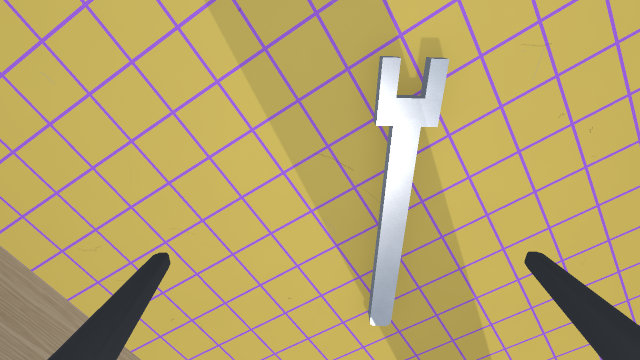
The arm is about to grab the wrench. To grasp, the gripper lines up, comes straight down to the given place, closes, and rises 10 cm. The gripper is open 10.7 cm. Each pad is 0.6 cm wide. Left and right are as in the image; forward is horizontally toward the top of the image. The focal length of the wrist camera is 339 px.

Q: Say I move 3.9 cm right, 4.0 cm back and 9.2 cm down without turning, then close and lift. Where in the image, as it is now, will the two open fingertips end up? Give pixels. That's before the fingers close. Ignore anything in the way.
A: [307, 216] and [486, 216]

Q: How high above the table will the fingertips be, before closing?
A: 1.2 cm

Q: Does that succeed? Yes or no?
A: No

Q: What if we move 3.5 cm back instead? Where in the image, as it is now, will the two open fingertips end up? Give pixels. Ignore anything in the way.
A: [187, 342] and [499, 340]

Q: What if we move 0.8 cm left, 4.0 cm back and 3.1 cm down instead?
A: [196, 288] and [443, 287]

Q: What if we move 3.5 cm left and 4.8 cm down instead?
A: [130, 189] and [381, 188]
